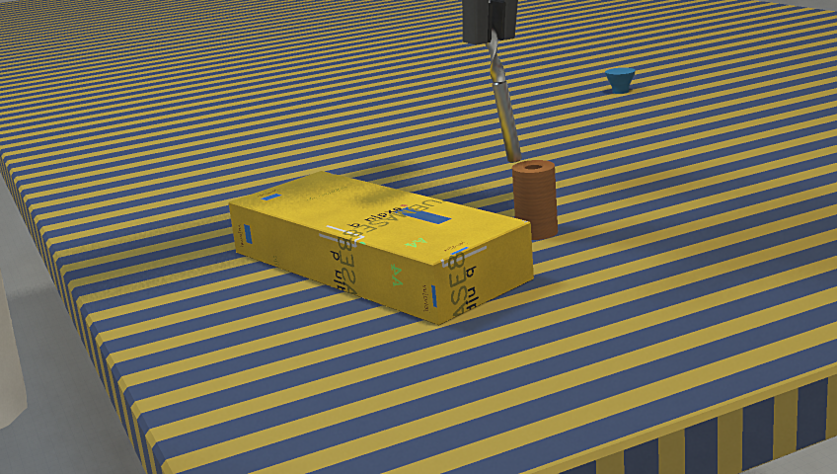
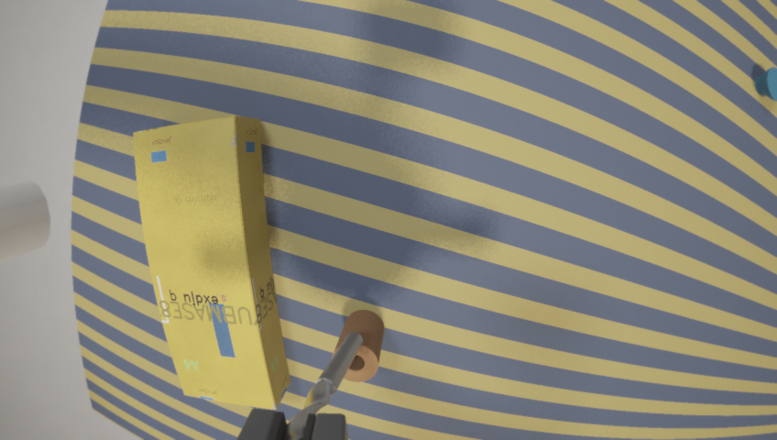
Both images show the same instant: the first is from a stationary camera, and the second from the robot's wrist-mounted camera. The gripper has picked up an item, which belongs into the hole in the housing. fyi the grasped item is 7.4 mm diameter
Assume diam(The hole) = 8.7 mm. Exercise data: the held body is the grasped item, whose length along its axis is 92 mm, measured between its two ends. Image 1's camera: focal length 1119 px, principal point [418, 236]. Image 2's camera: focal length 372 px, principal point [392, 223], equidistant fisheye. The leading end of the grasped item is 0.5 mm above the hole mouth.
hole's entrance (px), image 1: [533, 166]
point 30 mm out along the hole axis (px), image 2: [343, 405]
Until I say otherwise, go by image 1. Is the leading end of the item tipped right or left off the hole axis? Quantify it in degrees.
right, 8°
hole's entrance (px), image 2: [354, 363]
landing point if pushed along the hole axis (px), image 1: [515, 161]
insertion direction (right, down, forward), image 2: [0.06, -0.21, 0.98]
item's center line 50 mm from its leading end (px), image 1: [495, 64]
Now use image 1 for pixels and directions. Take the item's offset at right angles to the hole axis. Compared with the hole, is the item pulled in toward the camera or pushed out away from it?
Pushed out
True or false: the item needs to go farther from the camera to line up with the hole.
False
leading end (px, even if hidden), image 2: [354, 339]
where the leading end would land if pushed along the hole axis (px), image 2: [355, 338]
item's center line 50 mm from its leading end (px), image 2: [316, 401]
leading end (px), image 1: [515, 160]
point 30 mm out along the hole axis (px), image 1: [530, 107]
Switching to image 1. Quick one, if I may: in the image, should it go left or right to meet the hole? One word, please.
right
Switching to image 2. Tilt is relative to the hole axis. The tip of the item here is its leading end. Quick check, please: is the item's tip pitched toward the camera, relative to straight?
No
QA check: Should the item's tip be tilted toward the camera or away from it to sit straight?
The tip should be tilted 4° toward the camera.
